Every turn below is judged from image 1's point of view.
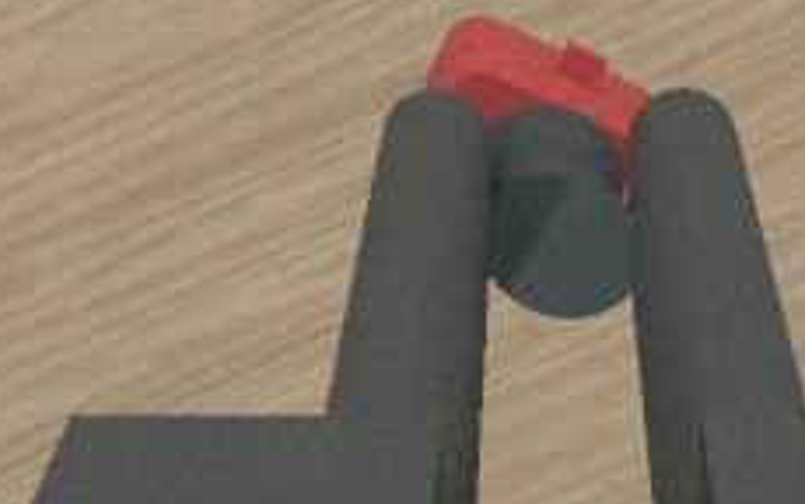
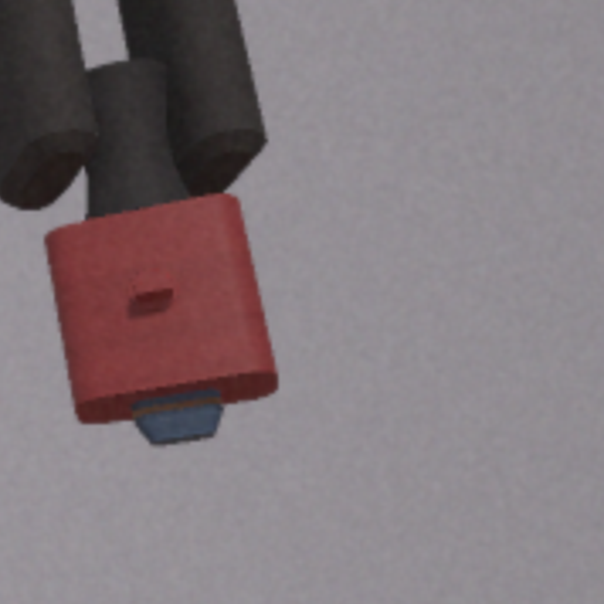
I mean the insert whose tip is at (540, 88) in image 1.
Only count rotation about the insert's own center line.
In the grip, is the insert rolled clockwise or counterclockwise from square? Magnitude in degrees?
Clockwise, 26 degrees
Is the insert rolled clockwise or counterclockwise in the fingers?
Clockwise
